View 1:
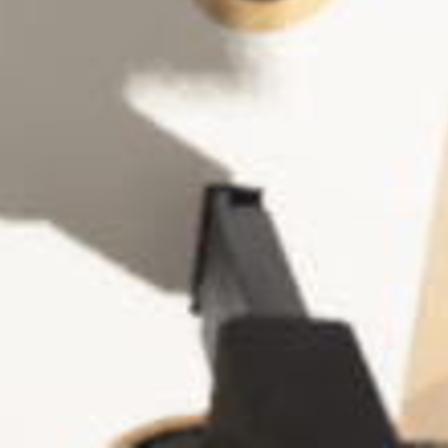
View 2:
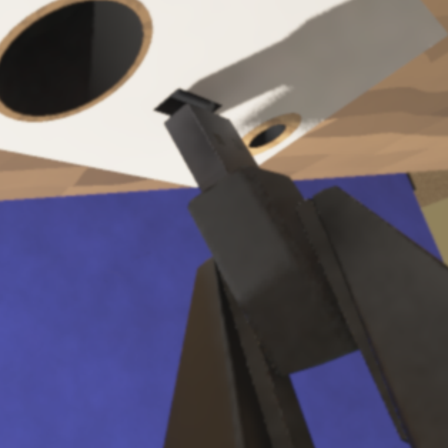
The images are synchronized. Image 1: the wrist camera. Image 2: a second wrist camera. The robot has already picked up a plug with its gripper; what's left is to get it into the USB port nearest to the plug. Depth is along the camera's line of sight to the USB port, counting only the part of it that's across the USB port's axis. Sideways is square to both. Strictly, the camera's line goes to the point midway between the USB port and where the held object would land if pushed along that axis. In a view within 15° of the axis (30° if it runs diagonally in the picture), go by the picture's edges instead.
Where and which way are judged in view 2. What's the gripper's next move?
It's lined up and straight, so push it straight in.
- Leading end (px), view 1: (233, 271)
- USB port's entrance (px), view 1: (226, 251)
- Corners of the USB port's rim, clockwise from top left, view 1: (204, 182), (266, 185), (248, 318), (186, 316)
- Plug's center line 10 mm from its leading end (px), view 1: (267, 372)
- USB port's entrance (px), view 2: (188, 107)
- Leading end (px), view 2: (196, 120)
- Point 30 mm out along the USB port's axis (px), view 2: (301, 295)
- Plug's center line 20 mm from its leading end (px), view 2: (268, 241)
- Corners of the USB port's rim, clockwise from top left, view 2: (151, 110), (178, 87), (223, 105), (197, 125)
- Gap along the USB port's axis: 0.0023 m
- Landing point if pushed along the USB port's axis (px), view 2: (189, 107)
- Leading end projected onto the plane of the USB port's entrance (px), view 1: (226, 250)
